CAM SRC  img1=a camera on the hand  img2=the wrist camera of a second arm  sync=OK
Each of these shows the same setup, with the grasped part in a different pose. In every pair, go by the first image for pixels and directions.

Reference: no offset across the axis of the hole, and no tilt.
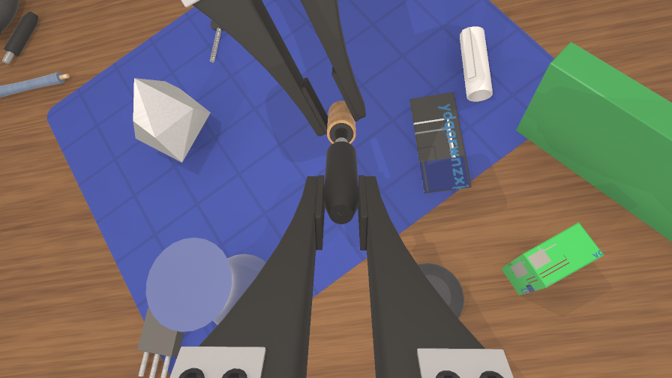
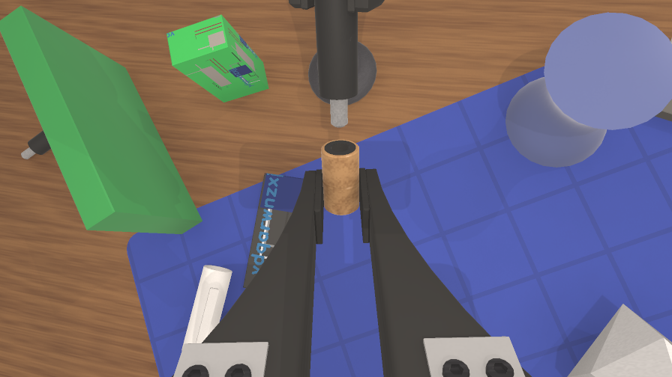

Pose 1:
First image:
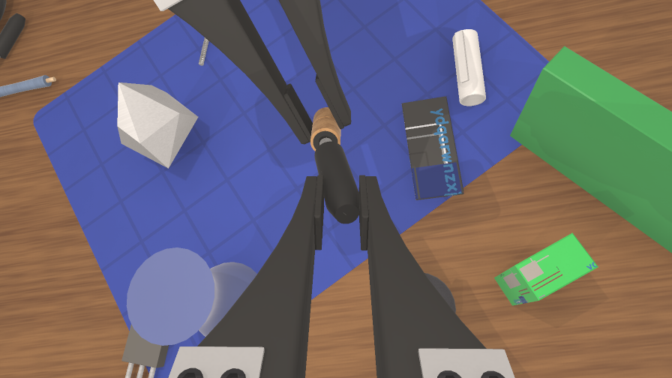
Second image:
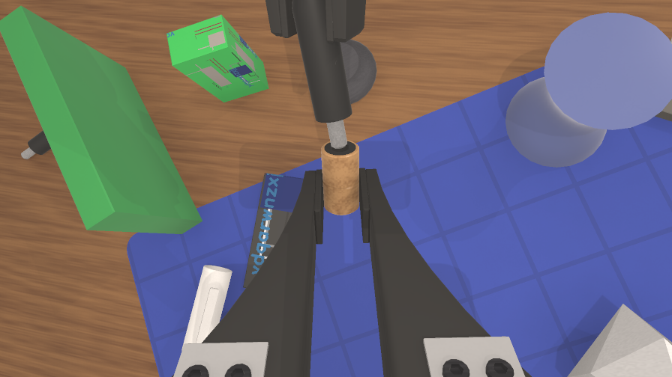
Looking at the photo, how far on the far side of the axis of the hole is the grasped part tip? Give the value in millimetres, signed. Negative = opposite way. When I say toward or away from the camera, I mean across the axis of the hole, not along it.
0
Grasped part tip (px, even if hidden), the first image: (325, 142)
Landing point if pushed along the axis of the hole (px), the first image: (325, 142)
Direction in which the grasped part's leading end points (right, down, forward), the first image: [-0.15, -0.53, 0.84]
